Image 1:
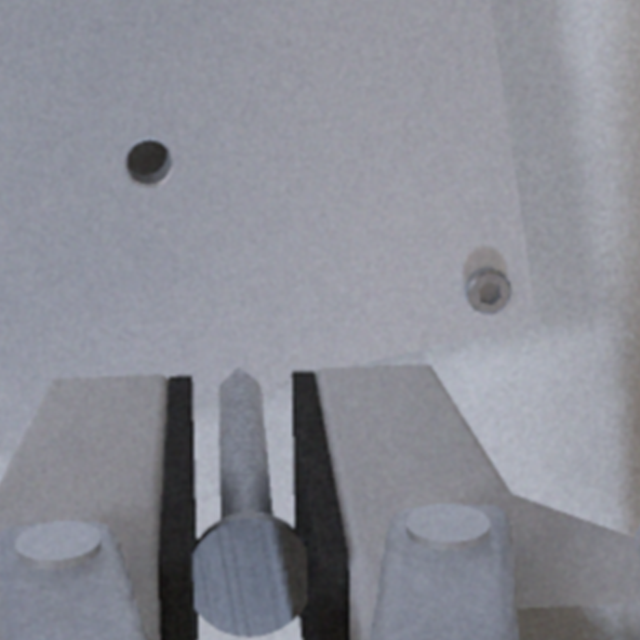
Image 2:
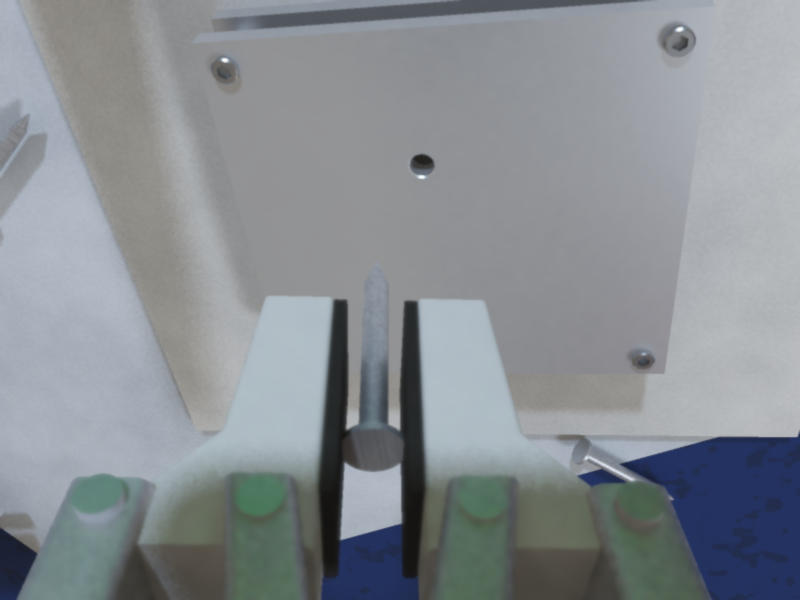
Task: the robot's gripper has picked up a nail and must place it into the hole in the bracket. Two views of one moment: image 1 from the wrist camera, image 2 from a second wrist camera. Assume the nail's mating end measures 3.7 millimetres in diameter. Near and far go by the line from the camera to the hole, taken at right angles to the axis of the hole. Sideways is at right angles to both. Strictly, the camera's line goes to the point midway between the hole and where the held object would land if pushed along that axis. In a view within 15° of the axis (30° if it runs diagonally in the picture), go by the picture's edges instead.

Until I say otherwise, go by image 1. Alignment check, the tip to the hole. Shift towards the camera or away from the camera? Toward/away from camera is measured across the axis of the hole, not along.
Towards
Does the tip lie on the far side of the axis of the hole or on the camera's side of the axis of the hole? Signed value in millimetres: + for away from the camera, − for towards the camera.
8.9
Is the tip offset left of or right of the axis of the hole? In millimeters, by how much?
Right, 0.6 mm
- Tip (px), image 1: (238, 370)
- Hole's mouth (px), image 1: (149, 162)
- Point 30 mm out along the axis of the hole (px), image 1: (178, 236)
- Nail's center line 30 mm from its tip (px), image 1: (247, 529)
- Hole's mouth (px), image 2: (421, 166)
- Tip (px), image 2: (376, 262)
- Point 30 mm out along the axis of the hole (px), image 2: (406, 253)
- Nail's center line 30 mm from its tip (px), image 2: (373, 407)
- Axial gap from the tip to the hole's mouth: 44.2 mm
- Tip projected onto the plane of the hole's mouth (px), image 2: (406, 128)
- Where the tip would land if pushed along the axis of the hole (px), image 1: (182, 232)
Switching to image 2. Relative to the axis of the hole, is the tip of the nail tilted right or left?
Left
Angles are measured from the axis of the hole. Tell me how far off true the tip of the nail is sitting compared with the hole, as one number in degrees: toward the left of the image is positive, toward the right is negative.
7°
